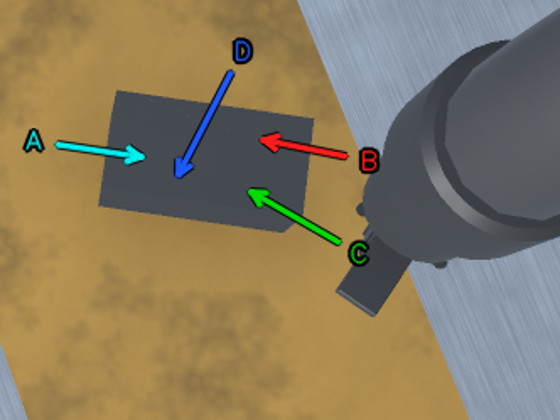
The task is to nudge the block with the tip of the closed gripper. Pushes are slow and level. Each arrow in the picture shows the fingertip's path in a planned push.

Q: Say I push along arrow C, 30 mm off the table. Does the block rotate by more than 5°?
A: No
